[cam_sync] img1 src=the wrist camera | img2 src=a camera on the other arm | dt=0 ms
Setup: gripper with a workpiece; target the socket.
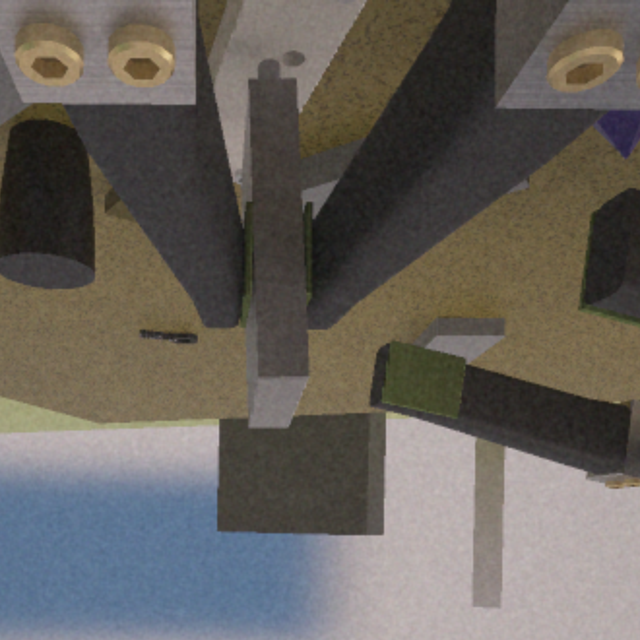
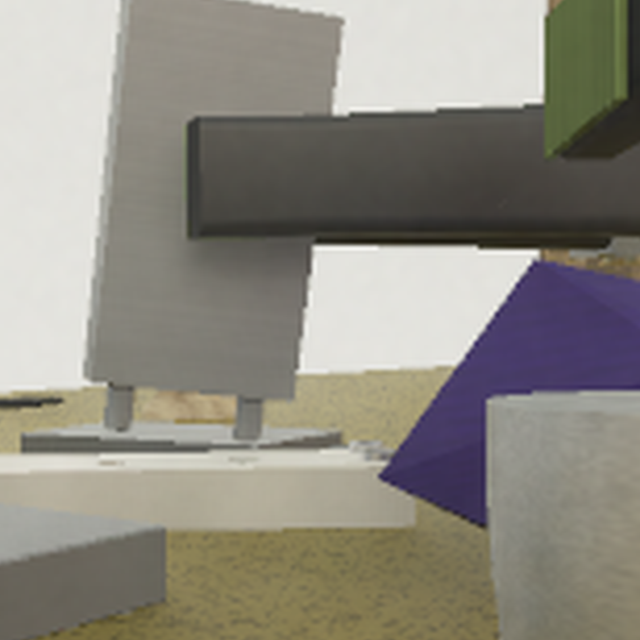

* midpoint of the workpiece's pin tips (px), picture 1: (264, 105)
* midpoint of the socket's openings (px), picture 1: (276, 91)
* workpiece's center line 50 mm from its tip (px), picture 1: (272, 311)
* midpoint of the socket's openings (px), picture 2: (176, 461)
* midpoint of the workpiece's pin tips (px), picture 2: (182, 435)
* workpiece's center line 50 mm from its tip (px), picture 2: (216, 140)
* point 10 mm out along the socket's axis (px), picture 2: (175, 403)
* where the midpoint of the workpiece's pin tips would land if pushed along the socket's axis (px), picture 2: (182, 459)
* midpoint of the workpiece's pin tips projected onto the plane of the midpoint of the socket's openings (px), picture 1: (264, 87)

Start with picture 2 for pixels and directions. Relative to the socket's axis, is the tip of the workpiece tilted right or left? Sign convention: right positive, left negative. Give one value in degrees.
-8

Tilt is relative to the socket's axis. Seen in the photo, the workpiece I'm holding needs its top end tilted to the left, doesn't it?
Yes

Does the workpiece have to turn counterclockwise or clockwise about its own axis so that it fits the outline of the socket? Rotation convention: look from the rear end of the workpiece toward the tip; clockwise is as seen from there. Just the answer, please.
clockwise

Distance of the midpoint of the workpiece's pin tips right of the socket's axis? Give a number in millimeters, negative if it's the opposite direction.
1.0

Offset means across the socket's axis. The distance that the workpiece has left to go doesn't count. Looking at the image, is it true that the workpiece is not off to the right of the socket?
No

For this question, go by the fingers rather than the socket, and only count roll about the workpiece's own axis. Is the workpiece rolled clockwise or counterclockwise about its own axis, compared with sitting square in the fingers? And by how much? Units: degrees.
0°

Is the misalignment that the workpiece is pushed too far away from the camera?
Yes

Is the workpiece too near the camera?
No

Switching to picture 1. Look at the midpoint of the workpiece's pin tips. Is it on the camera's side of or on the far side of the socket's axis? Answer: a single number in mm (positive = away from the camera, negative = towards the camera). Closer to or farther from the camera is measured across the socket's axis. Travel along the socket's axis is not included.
-1.8

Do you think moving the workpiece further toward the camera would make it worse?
Yes

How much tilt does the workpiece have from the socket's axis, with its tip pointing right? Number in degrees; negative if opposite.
-3

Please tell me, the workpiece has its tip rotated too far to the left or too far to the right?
Too far to the left.

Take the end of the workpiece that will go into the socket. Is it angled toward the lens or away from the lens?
Away from the lens
